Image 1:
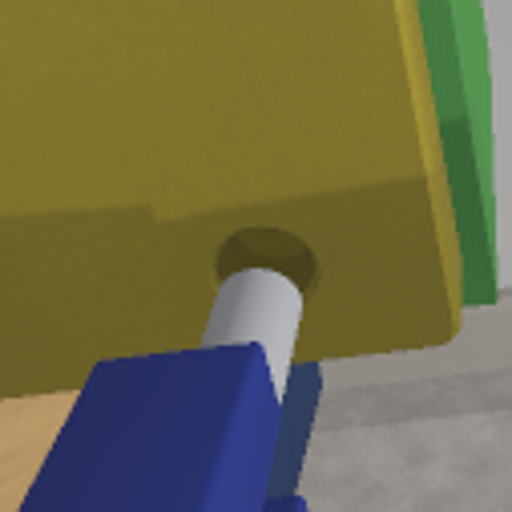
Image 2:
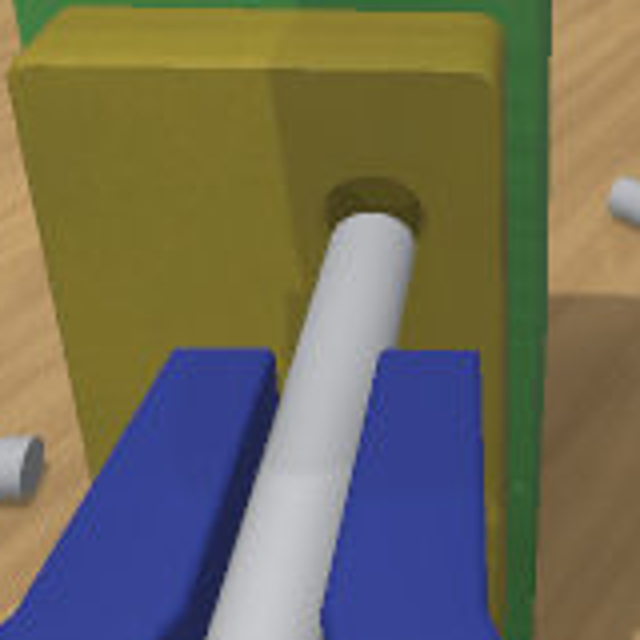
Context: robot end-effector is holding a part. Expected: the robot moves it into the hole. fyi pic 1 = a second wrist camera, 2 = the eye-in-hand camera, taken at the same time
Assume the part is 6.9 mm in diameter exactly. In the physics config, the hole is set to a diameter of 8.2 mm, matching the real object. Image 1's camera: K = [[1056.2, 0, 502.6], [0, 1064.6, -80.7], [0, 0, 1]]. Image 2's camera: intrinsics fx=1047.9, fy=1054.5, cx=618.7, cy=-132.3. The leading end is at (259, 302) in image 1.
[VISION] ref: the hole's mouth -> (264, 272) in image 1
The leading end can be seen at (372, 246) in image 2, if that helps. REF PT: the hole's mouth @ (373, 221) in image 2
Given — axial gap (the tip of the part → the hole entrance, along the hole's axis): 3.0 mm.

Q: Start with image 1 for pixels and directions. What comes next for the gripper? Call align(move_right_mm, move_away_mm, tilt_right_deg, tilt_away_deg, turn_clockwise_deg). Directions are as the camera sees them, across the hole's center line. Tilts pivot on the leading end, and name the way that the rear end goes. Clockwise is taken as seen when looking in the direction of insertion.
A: align(-0.3, -0.5, 0, 0, 0)
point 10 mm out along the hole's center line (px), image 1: (240, 362)
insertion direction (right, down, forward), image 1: [-0.03, -0.37, 0.93]
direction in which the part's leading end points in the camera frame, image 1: [-0.02, -0.38, 0.93]
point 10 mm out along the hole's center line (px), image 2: (348, 311)
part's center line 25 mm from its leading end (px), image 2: (296, 542)
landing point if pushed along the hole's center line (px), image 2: (379, 221)
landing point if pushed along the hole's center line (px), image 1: (266, 277)
